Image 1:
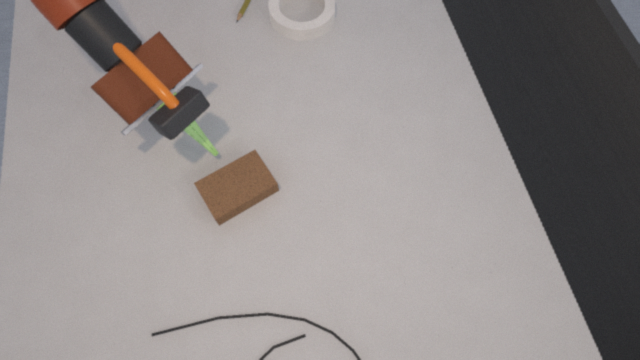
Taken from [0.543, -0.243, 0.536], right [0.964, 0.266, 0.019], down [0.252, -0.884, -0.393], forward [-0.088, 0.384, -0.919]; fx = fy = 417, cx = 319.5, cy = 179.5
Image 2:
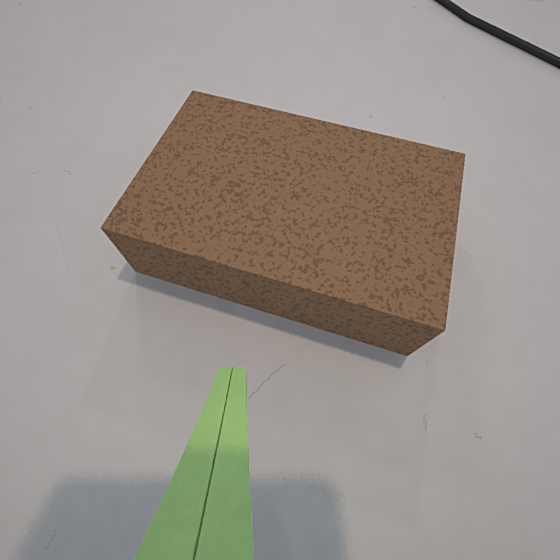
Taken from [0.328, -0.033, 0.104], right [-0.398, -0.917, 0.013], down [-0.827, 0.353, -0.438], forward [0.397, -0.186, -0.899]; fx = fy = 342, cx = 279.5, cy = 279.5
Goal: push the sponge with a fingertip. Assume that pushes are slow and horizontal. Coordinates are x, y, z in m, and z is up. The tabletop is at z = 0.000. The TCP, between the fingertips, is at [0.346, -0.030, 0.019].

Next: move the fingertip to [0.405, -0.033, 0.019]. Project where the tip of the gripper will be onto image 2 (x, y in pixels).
[179, 197]

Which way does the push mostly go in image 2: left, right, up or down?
up

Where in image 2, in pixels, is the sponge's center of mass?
[293, 215]

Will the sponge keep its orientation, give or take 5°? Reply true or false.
false
